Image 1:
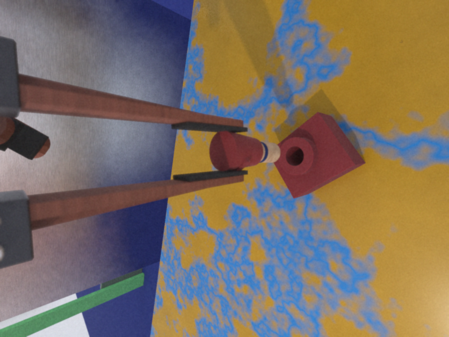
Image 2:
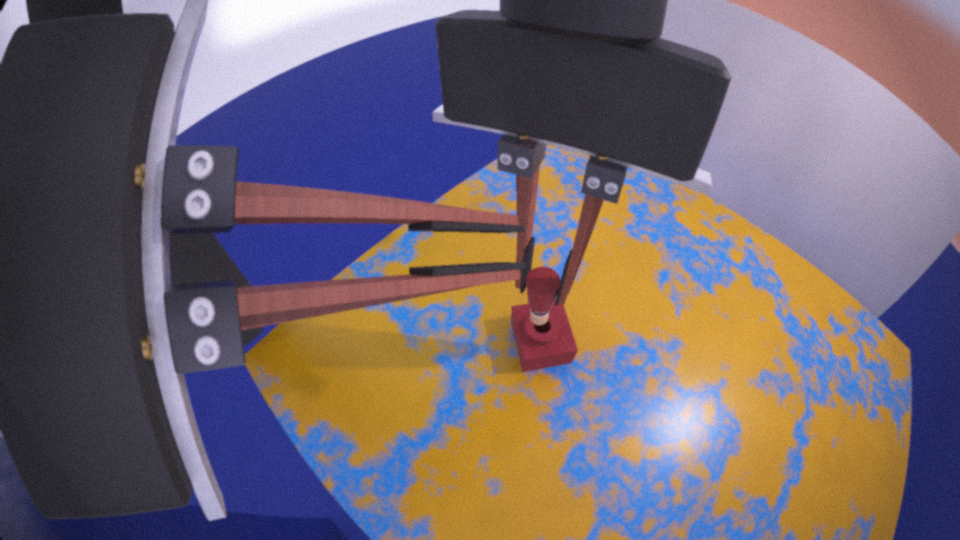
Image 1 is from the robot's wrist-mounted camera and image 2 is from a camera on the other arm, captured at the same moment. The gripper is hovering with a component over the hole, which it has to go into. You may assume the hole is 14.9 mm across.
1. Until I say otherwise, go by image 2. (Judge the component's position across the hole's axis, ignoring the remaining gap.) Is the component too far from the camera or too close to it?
Too close to the camera, by 5.4 mm.
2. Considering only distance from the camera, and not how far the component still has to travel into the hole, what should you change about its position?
Move it farther from the camera
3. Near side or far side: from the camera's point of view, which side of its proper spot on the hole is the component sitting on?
Near side
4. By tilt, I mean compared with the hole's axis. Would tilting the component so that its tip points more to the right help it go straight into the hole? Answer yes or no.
no
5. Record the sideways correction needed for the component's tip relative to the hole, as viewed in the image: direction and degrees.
Left, 2°
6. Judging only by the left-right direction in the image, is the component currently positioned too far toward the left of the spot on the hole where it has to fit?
Yes
